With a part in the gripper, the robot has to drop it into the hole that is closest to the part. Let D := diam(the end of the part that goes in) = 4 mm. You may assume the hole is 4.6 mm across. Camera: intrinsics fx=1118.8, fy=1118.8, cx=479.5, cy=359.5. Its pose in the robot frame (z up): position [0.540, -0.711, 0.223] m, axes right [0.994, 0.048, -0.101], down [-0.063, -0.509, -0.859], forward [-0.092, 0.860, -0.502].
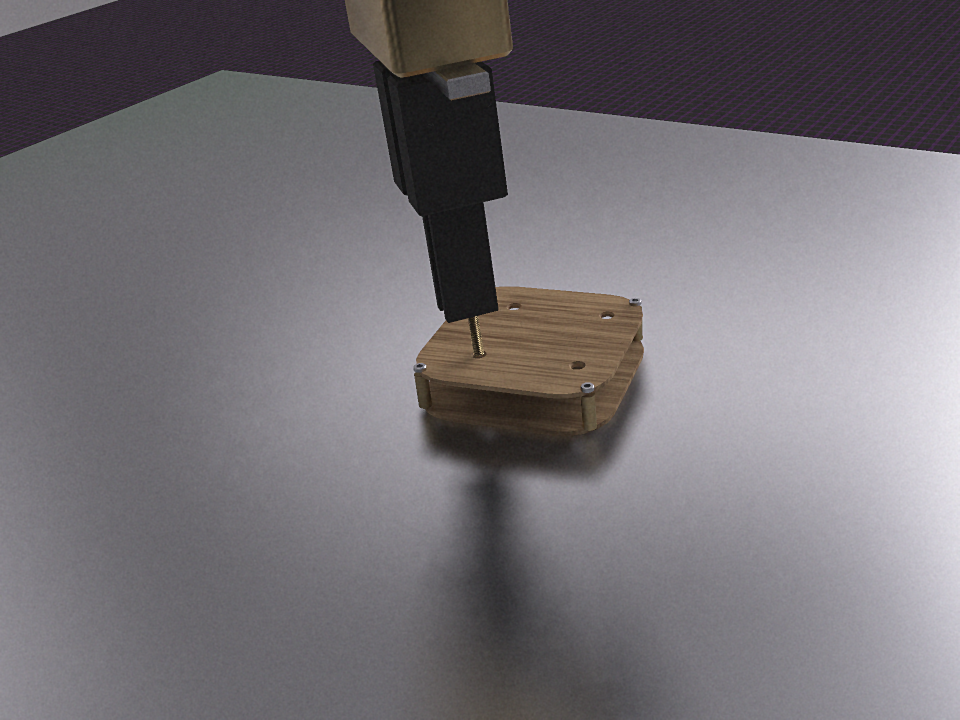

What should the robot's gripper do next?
It's lined up and straight, so guide it straight in.

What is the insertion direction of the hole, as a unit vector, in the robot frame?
[0.00, 0.00, -1.00]

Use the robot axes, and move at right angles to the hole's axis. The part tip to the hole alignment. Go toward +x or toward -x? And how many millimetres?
0.0 mm

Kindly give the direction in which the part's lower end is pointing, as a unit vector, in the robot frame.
[0.03, -0.03, -1.00]

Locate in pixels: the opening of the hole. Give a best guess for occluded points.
(478, 354)

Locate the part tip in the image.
(478, 353)

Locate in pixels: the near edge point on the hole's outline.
(479, 357)

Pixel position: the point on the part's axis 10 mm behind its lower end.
(475, 329)

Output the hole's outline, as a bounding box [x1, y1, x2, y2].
[472, 351, 484, 357]

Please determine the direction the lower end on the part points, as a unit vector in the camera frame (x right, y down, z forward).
[0.13, 0.87, 0.47]

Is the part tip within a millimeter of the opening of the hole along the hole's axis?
Yes

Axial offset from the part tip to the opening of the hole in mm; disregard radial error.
0.2 mm

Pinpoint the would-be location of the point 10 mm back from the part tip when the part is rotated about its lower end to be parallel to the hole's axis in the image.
(475, 330)

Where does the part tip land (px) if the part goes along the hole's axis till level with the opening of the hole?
(478, 354)
